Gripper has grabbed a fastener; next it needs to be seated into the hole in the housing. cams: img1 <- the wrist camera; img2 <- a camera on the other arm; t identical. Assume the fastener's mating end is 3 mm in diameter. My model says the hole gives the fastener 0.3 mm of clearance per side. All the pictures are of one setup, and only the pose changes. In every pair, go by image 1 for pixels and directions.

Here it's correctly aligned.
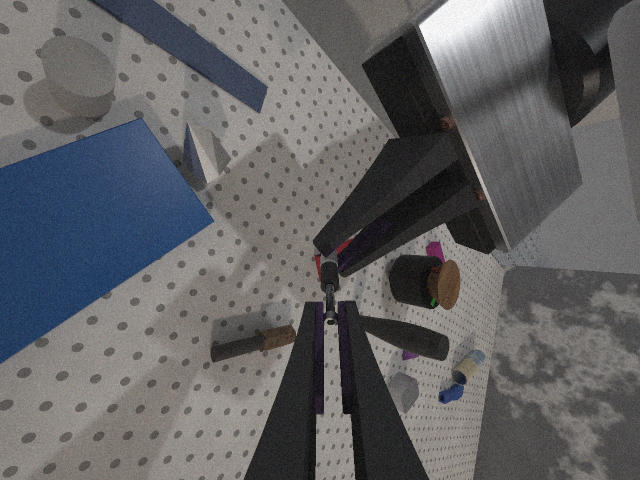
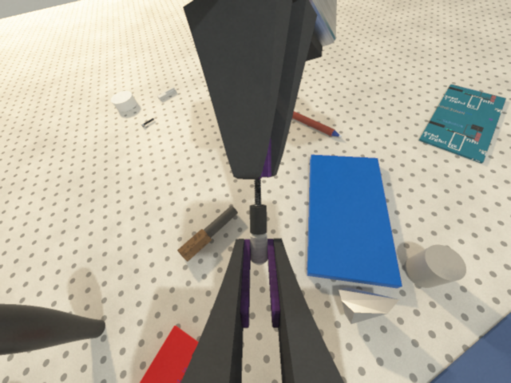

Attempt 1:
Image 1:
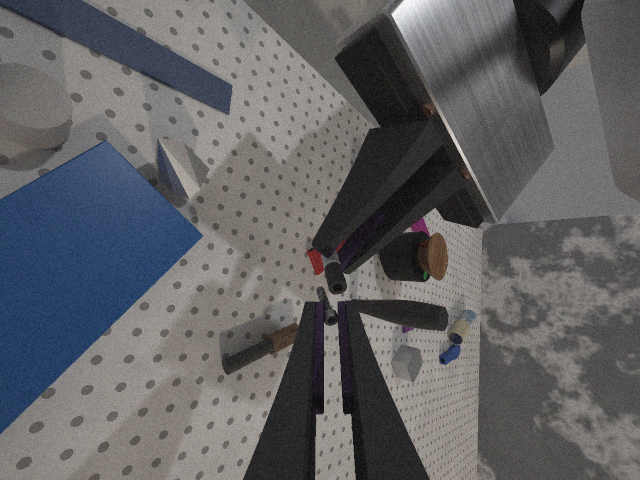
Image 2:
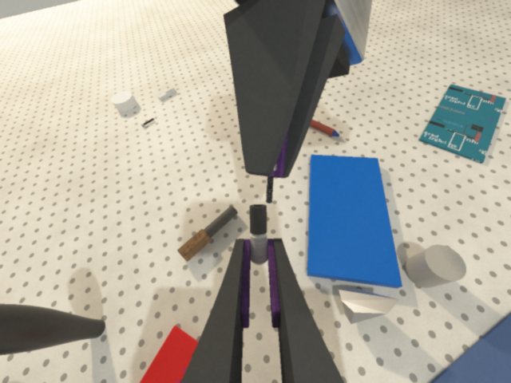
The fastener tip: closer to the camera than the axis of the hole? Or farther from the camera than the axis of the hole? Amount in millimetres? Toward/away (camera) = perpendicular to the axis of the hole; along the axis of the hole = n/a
1.5 mm closer
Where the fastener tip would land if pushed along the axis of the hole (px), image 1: [319, 288]
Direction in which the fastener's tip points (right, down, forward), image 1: [-0.22, -0.41, 0.88]

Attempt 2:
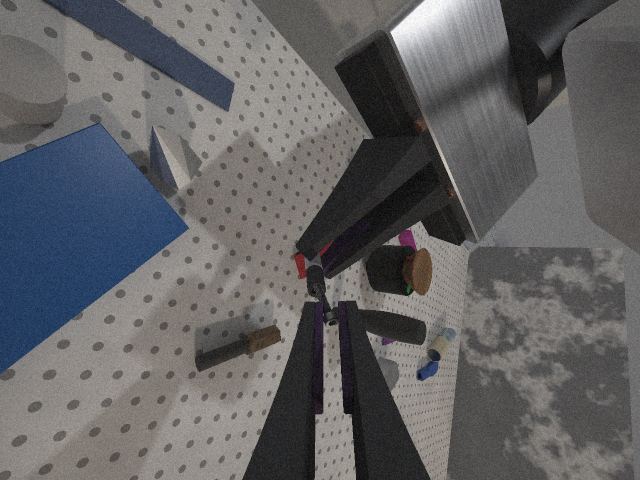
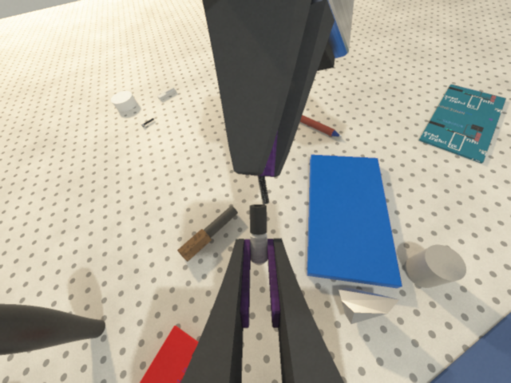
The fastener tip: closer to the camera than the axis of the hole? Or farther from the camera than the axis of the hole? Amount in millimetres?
3.7 mm closer
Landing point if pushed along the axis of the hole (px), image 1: [316, 283]
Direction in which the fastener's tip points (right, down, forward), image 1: [-0.30, -0.57, 0.77]

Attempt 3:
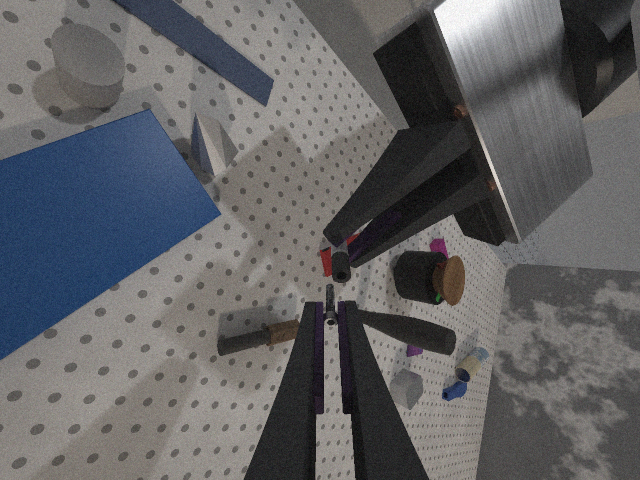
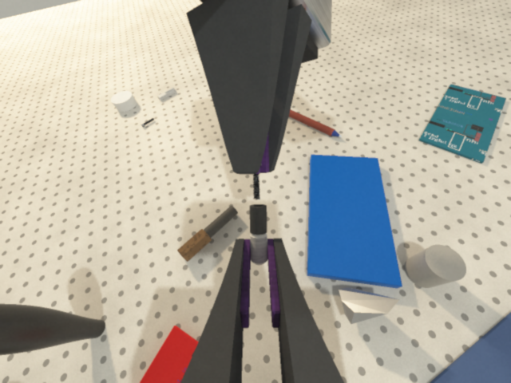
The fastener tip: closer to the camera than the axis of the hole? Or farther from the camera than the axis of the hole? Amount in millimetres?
3.2 mm farther
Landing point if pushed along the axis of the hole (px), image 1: [329, 283]
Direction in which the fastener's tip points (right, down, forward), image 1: [0.02, -0.53, 0.85]

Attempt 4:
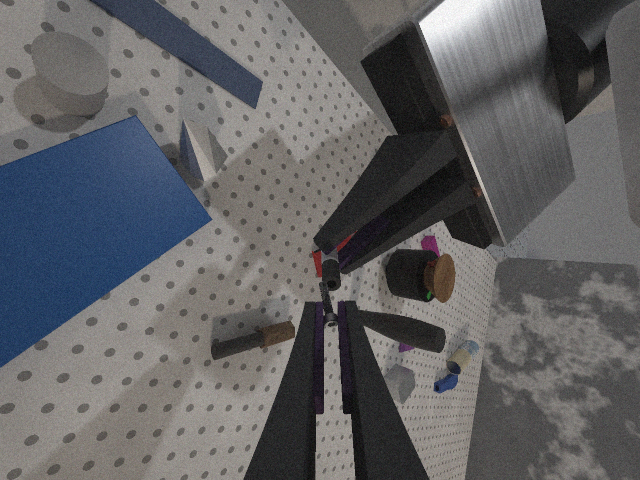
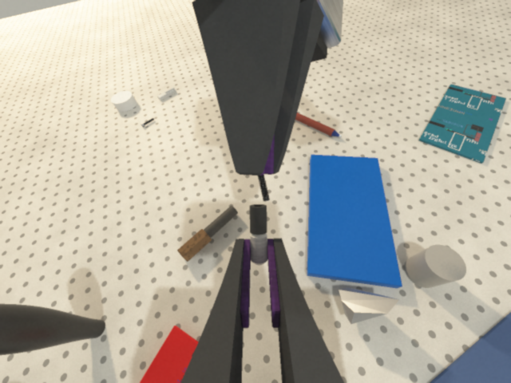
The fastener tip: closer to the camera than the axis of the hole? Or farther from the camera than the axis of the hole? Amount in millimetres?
2.1 mm closer
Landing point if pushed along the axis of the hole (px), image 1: [322, 280]
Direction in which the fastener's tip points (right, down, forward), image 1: [-0.16, -0.65, 0.75]

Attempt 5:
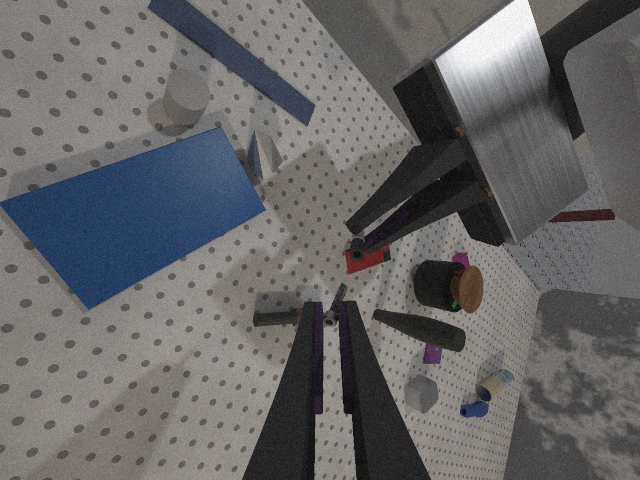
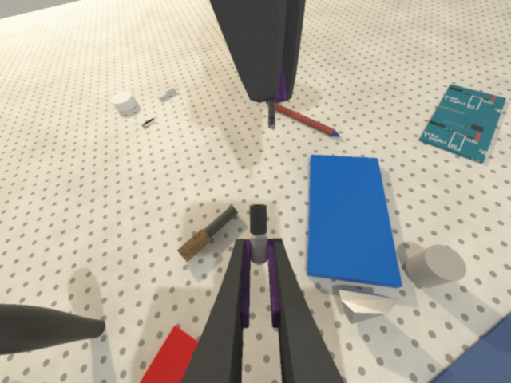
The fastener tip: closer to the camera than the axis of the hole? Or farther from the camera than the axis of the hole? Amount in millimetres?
4.1 mm closer
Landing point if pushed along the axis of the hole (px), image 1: [348, 246]
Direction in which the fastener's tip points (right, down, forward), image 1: [0.34, -0.53, 0.78]
